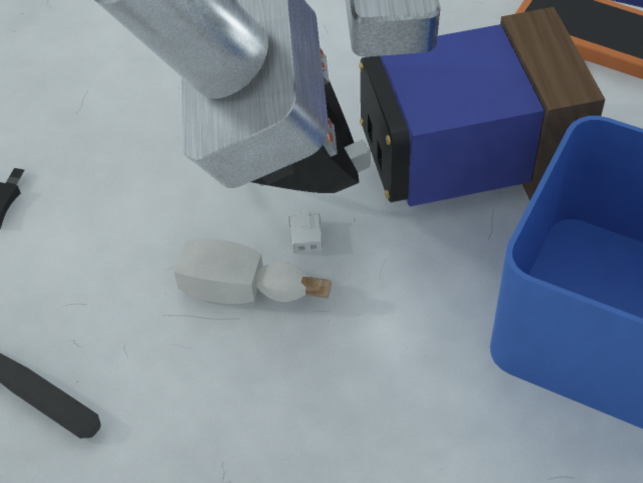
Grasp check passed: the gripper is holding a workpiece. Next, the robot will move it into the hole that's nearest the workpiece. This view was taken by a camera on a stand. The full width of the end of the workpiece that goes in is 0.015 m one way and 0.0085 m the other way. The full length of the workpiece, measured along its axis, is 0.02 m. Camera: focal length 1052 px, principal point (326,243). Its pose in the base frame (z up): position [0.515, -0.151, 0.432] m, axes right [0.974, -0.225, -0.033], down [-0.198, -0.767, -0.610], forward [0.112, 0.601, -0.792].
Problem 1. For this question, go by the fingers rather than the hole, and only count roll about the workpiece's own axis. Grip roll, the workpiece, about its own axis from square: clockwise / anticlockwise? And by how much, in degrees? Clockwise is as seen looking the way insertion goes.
clockwise, 1°
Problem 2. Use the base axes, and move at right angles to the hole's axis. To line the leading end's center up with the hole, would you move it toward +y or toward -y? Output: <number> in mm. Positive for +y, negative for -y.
-3.6
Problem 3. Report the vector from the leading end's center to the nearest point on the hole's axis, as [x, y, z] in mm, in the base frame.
[0.0, -3.6, 0.2]
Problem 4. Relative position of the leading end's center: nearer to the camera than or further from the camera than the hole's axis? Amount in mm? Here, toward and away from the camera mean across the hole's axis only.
Hard to tell from this view: probably between 0.0 mm and 13.0 mm further. A closer look or another angle would help.
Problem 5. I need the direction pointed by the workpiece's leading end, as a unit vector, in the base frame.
[0.97, 0.25, 0.06]
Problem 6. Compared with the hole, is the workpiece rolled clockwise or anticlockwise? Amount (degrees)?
clockwise, 6°
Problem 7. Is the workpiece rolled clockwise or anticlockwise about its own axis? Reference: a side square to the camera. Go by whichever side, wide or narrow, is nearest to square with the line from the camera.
anticlockwise
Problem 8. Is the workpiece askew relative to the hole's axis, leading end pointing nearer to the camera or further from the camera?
further
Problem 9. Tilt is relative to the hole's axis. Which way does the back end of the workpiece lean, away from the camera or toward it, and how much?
Toward the camera, 7 degrees.
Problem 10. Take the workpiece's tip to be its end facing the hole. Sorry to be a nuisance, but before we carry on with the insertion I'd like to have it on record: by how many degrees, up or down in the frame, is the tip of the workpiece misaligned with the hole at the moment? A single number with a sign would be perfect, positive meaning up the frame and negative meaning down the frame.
+13°
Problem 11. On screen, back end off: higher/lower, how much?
Lower, 13°
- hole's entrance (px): (379,155)
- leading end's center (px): (366,153)
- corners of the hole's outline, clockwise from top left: (377,138), (381,151), (381,172), (377,159)
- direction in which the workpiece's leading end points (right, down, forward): [0.88, -0.42, 0.21]
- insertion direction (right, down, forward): [0.97, -0.20, 0.11]
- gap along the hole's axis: 6.0 mm
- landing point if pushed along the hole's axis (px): (377,150)
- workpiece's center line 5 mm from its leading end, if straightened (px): (357,154)
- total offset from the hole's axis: 3.6 mm
